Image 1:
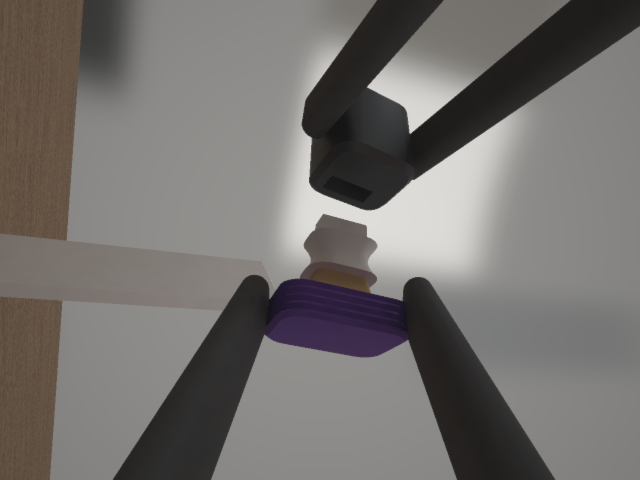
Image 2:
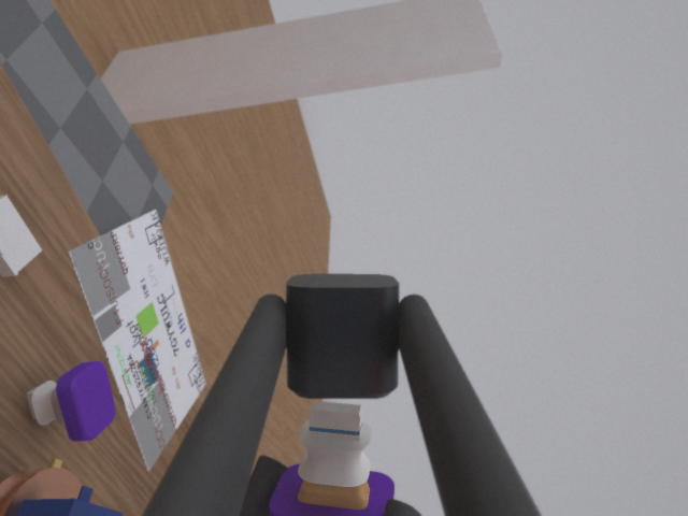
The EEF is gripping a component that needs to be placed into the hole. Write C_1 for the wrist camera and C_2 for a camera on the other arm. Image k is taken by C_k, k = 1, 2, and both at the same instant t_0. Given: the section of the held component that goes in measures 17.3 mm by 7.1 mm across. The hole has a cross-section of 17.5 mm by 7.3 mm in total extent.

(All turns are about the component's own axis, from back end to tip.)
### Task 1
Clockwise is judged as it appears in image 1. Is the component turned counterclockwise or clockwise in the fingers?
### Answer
Clockwise
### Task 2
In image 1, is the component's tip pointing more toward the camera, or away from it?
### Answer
Away
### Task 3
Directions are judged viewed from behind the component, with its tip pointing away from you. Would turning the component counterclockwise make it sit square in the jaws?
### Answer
Yes
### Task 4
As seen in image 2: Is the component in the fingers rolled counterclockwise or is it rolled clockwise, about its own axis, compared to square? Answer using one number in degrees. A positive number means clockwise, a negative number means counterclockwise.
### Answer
-21
